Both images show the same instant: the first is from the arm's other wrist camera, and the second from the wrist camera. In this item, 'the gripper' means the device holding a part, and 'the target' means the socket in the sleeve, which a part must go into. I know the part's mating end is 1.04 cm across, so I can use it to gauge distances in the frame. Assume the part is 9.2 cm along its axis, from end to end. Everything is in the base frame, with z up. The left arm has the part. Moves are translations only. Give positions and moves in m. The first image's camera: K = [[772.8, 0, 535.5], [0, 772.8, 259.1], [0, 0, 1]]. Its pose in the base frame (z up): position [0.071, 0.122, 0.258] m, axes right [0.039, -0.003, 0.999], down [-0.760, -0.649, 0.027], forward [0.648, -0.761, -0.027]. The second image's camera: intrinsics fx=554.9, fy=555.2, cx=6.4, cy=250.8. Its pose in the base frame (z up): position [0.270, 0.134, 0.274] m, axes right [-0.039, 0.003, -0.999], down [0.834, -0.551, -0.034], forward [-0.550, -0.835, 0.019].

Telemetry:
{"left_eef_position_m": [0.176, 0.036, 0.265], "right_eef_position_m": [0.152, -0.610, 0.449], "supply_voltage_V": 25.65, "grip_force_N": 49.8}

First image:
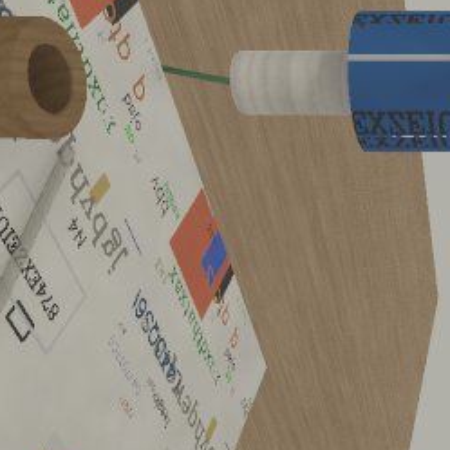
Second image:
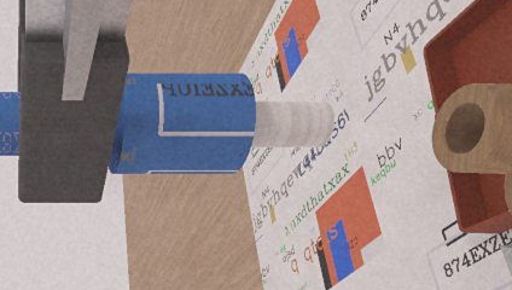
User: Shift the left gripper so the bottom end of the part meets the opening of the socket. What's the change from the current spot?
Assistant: [0.000, 0.000, -0.032]

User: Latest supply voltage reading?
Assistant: 25.65 V
